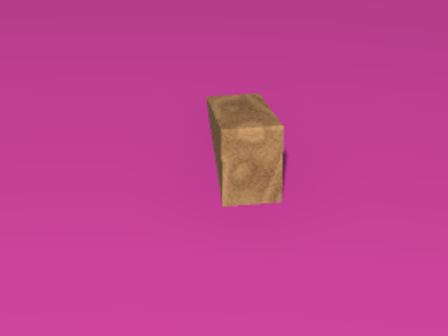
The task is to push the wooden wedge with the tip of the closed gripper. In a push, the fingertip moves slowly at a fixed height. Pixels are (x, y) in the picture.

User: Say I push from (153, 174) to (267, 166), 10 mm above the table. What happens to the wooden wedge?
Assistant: It slides, and turns counterclockwise by about 30° (seen from above).
